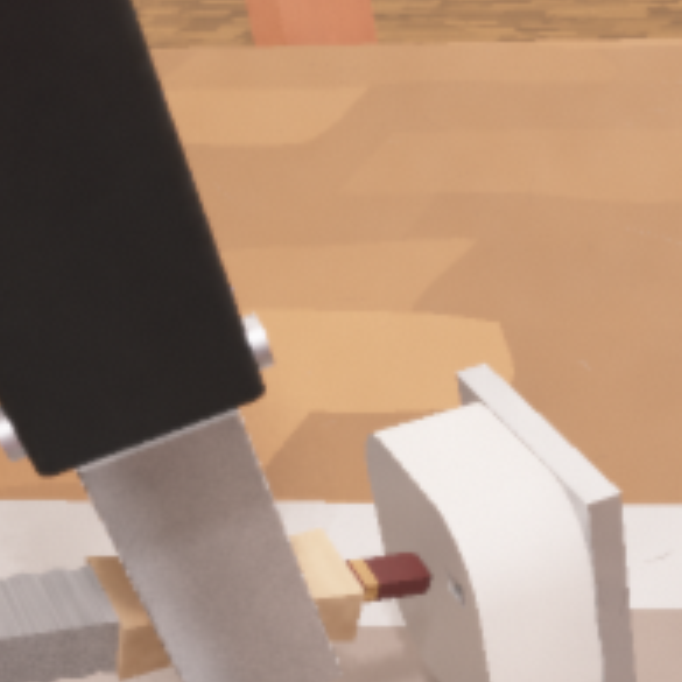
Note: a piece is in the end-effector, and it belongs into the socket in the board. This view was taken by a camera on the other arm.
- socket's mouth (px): (455, 588)
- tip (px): (423, 571)
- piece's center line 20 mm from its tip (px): (271, 594)
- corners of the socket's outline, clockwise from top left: (444, 565), (462, 587), (465, 610), (448, 588)
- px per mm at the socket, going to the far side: 2.0
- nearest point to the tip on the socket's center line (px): (436, 594)
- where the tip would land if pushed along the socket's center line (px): (442, 565)
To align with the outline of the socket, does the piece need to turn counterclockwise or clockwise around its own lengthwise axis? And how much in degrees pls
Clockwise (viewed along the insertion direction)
Can't tell exactly from this view: probably between 17° clockwise and 24° counterclockwise. A closer look or another angle would help.
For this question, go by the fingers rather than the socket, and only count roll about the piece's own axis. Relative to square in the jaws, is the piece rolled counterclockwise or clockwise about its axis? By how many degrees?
Hard to tell from this view: probably between 31° clockwise and 10° counterclockwise. I'd look again from closer, or from another side.
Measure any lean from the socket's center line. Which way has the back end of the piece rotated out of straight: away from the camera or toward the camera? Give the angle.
Toward the camera, 14°
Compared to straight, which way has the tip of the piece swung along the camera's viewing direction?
Away from the camera
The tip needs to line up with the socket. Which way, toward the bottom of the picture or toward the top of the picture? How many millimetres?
down, 3 mm
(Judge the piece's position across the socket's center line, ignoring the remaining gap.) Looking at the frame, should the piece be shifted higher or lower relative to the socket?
Lower
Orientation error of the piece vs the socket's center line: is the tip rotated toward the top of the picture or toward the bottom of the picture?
down
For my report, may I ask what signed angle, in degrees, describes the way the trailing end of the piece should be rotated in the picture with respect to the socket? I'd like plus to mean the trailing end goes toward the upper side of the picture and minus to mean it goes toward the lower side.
-9°
